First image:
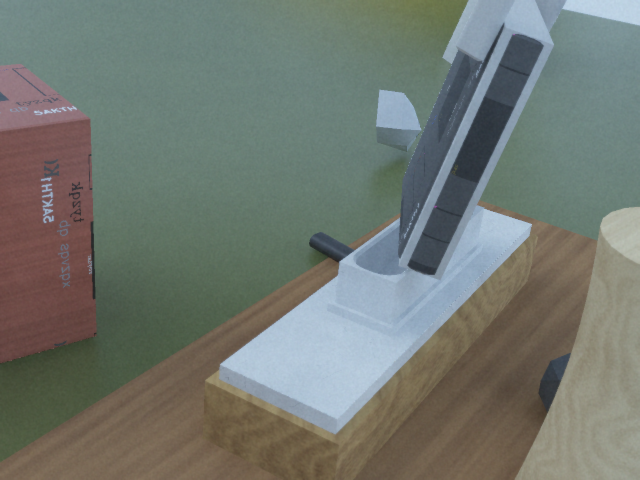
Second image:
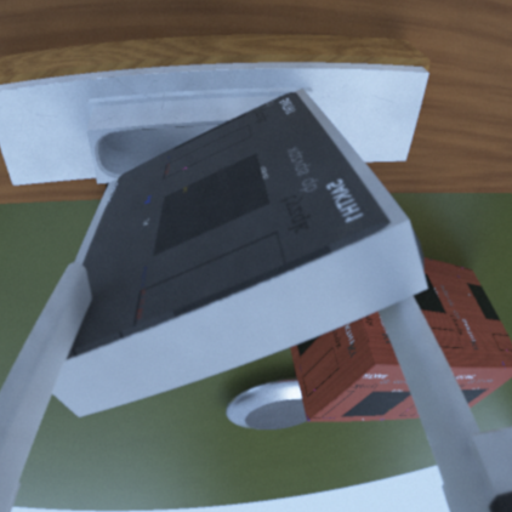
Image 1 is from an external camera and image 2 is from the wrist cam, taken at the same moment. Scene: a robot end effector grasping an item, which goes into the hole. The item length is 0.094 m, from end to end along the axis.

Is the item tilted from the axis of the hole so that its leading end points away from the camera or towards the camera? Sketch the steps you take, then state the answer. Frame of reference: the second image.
If it were straight, the item would be seen about 34° from end-on
It's seen about 21° from end-on
Its rear end leans 34 - 21 = 13° towards the camera, so its leading end points away from the camera
Final answer: Away
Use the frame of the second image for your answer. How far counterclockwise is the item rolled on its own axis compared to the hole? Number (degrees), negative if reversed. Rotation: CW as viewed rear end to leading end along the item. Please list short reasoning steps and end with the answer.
Across its leading end, its midline runs from (121,199) to (312,107)
Matched to the hole, that would run from (106,157) to (320,152)
So it's rolled about 26° counterclockwise
Final answer: 26
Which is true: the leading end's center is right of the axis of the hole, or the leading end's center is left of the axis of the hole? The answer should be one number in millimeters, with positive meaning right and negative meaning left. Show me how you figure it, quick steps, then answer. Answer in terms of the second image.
Leading end at (213,153), hole at (205,149)
Gap along the axis ≈ 5.5 mm
Pushed straight in, it lands at (212,145)
Its miss has a component of 7.1 px right
Scale that way ≈ 2.68 px/mm
Offset = 7.1 / 2.68 = 2.6 mm
Final answer: 2.6
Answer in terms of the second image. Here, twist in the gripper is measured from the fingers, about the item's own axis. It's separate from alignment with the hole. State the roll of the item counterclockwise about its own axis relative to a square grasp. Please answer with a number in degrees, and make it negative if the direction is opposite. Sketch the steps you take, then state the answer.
Across its leading end, its midline runs from (121,199) to (312,107)
Square in the fingers, that would run from (106,157) to (320,152)
So it's rolled about 26° counterclockwise
Final answer: 26
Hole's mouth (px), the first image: (417,232)
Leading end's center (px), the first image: (420,223)
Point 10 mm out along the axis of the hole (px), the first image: (421,210)
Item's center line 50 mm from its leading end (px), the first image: (469,114)
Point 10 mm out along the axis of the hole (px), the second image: (207,164)
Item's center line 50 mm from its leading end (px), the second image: (214,221)
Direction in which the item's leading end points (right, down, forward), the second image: [-0.05, -0.50, 0.86]
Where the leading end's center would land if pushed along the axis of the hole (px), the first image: (418,235)
